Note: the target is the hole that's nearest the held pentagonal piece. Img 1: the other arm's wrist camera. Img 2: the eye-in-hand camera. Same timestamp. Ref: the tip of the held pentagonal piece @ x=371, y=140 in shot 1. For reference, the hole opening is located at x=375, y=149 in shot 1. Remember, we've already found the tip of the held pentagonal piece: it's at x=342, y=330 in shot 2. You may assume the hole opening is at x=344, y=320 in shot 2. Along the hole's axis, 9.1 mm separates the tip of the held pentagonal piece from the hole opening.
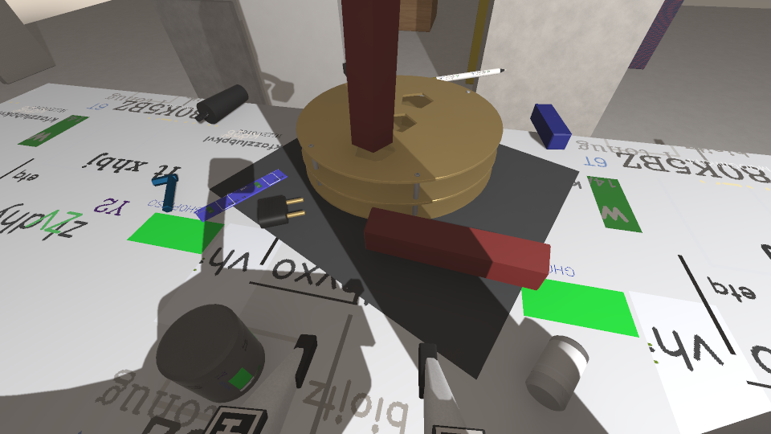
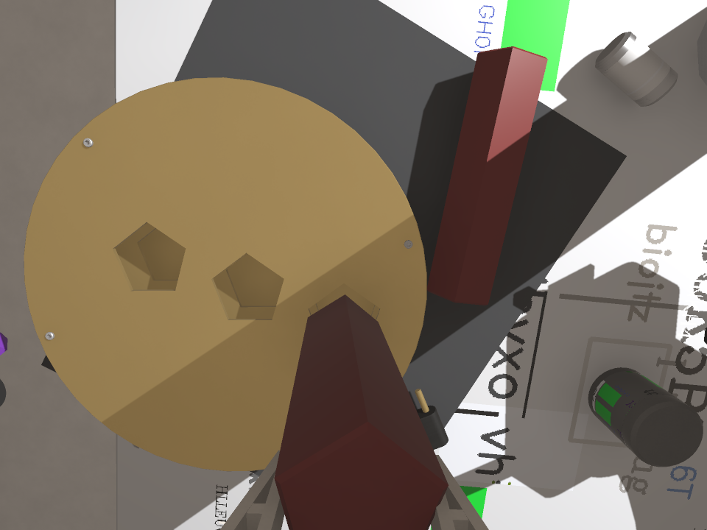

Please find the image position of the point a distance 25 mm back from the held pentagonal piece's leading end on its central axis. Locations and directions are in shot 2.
x=343, y=344
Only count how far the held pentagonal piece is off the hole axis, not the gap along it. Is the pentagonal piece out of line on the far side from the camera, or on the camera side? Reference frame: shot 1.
On the far side from the camera, 1.4 mm.
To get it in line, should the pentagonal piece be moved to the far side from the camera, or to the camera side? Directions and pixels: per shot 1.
To the camera side, 1.4 mm.
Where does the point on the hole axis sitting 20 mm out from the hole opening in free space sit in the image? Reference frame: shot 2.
x=343, y=331
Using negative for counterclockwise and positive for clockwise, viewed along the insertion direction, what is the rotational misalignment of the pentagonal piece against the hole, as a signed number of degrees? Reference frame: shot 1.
+5.0°
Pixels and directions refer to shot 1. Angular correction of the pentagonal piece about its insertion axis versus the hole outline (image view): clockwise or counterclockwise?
counterclockwise
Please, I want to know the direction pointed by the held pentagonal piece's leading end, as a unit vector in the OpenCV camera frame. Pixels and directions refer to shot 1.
[-0.04, 0.63, 0.77]
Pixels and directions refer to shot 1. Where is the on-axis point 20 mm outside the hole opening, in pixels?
x=374, y=130
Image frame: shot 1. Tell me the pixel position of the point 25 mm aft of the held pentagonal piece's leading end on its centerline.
x=371, y=116
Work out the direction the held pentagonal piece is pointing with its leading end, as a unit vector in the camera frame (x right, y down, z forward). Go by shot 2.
[-0.05, -0.12, 0.99]
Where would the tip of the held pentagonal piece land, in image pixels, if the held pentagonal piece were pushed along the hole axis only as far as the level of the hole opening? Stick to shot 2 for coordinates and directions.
x=342, y=324
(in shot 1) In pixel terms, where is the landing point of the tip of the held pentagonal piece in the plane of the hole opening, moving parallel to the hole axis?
x=372, y=148
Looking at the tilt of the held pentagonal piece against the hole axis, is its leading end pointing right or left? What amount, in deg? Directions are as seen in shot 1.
Left, 2.5°
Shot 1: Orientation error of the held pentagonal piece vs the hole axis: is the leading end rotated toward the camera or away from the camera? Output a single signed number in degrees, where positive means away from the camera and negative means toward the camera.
+4.1
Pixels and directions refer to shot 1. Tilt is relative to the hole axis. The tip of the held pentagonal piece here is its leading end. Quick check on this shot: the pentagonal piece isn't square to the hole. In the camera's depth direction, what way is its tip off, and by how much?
Away from the camera, 4.1°
